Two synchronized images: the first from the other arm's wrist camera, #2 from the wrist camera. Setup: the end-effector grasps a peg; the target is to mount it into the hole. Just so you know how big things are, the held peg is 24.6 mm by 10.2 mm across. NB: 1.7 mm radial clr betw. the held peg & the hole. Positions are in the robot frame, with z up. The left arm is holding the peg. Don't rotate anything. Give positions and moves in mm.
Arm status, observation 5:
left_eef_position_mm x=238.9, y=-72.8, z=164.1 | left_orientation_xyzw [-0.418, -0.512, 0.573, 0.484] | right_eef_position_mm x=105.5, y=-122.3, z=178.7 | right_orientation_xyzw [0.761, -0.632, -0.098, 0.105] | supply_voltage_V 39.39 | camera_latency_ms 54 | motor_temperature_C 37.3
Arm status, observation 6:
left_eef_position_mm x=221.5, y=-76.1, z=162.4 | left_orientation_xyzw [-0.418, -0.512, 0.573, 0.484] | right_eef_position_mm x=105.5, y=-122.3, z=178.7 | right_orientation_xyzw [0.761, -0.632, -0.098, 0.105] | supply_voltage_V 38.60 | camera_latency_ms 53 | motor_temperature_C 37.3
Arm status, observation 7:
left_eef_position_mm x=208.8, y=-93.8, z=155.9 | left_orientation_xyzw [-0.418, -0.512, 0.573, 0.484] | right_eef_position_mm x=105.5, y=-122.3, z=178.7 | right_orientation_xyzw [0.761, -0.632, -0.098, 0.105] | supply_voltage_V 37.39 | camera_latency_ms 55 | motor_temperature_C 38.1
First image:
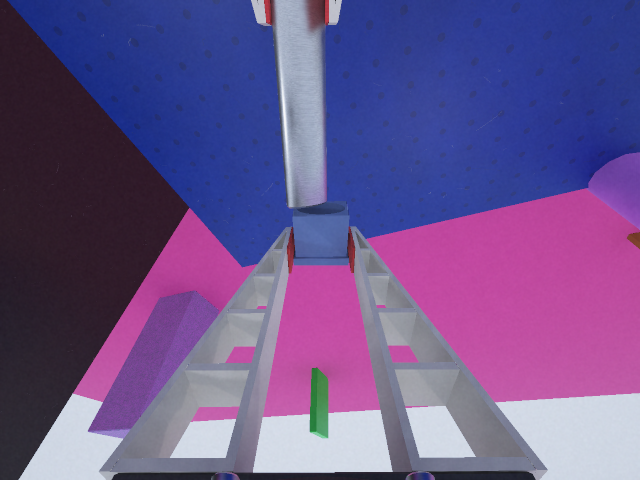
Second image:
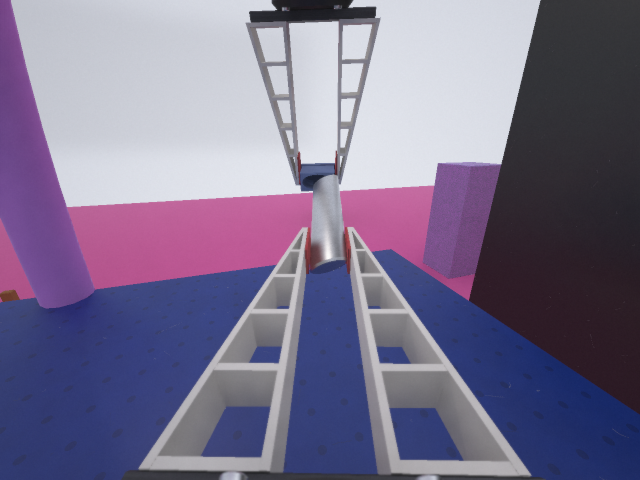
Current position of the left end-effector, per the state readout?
x=208.8, y=-93.8, z=155.9

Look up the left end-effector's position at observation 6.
x=221.5, y=-76.1, z=162.4

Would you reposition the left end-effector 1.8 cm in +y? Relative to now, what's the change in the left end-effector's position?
x=0.0, y=18.0, z=0.0
